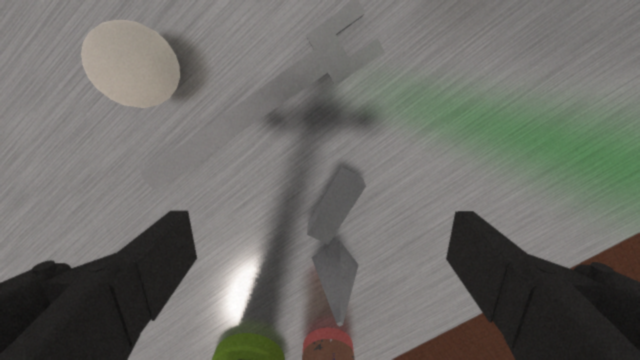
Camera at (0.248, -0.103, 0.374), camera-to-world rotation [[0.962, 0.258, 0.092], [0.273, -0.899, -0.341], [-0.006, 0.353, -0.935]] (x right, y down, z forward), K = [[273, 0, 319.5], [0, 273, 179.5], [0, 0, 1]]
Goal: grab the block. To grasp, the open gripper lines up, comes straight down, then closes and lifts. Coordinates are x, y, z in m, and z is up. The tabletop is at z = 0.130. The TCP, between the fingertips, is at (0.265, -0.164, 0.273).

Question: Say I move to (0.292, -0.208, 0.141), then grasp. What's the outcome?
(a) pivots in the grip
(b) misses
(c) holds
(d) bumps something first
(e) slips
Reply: c

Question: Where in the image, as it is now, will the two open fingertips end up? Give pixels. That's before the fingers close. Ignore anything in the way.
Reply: (277, 205) and (394, 205)

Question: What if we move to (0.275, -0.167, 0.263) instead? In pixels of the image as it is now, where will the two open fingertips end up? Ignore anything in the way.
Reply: (222, 232) and (456, 233)

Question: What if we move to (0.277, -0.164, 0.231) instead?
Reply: (245, 199) and (436, 200)

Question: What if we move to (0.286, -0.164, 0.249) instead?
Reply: (253, 219) and (466, 220)

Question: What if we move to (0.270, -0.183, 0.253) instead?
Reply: (213, 247) and (424, 247)

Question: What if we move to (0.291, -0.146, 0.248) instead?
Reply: (269, 190) and (489, 190)

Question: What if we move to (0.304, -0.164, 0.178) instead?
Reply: (297, 179) and (441, 179)

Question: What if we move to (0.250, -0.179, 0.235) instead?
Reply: (192, 214) and (384, 214)

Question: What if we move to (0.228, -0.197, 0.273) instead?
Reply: (103, 274) and (344, 275)
